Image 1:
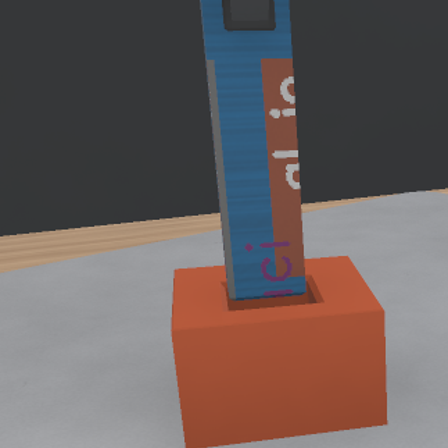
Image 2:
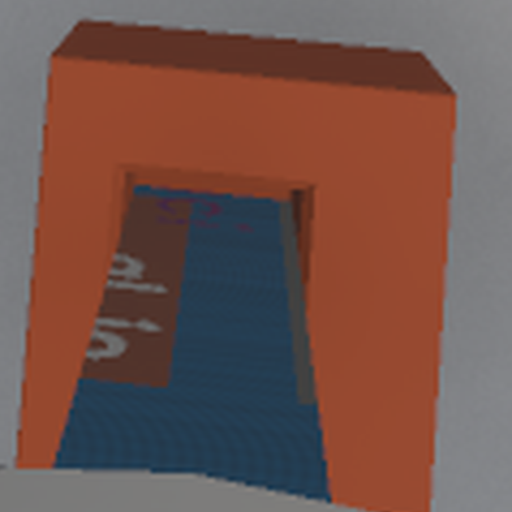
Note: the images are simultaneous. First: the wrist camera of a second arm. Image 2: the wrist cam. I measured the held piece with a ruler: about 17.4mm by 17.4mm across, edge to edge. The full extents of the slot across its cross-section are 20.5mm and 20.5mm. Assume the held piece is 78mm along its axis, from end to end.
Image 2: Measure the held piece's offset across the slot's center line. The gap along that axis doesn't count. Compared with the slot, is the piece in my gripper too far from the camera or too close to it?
It's too close to the camera.
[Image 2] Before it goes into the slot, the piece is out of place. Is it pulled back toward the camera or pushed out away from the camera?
Pulled back
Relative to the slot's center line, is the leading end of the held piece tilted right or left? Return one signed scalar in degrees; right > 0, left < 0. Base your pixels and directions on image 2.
0.0
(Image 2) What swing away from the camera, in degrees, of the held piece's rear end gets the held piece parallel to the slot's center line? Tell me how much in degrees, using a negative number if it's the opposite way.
-0.1
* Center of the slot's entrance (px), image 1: (270, 291)
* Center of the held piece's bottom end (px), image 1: (265, 288)
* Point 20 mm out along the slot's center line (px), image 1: (263, 209)
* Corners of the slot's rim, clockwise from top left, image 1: (224, 283), (307, 276), (318, 301), (228, 309)
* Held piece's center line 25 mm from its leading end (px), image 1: (257, 183)
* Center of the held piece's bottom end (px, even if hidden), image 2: (207, 269)
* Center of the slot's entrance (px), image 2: (206, 275)
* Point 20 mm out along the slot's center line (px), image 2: (201, 345)
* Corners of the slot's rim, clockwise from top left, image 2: (124, 174), (303, 192), (290, 378), (109, 357)
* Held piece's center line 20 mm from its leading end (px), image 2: (201, 339)
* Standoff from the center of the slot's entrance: 1.0 mm
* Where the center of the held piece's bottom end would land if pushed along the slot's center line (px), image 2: (207, 266)
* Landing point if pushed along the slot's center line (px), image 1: (265, 292)
